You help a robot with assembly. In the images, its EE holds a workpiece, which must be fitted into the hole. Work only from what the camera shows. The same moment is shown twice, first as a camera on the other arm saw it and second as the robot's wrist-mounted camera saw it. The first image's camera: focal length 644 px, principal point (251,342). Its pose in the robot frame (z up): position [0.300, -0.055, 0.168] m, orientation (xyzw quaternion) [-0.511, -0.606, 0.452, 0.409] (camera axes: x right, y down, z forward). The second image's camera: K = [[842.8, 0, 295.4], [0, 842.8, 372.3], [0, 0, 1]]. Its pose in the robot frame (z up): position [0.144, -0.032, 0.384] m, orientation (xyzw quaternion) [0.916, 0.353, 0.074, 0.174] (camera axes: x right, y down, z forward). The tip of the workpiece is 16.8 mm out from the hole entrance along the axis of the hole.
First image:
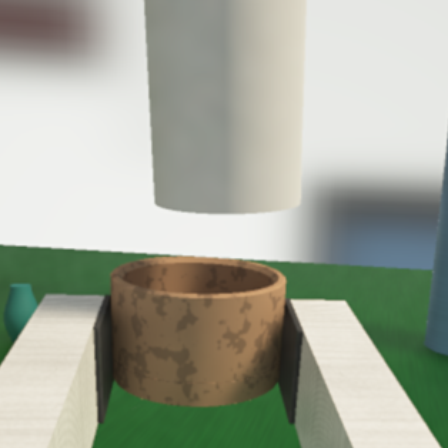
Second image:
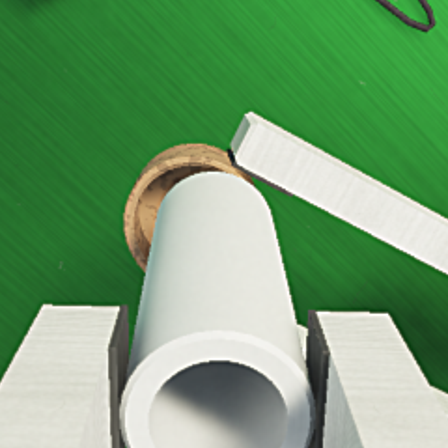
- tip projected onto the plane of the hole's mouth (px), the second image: (215,215)
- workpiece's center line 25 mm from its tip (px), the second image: (215,261)
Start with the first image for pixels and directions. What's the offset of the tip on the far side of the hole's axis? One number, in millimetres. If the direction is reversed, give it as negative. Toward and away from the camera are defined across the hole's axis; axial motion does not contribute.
-4
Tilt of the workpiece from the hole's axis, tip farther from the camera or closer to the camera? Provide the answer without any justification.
farther
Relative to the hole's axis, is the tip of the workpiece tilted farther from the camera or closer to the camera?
farther
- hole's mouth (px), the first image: (199,273)
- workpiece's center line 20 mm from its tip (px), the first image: (226,101)
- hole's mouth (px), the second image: (193,226)
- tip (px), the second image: (214,230)
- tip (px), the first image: (227,201)
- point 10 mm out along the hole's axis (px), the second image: (192,235)
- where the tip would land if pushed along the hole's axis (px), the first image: (224,278)
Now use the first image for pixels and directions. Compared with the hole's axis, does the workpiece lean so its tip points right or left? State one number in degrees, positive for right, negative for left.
3
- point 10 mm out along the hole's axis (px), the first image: (200,229)
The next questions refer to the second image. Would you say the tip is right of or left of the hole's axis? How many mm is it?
6 mm right
